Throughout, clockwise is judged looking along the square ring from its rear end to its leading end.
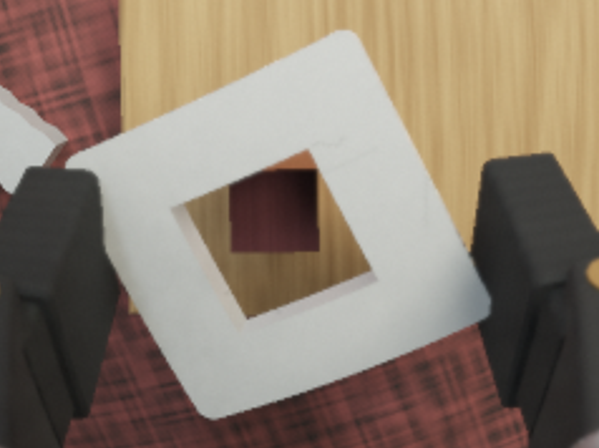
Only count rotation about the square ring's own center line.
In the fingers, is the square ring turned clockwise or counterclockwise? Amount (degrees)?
counterclockwise, 25.4°
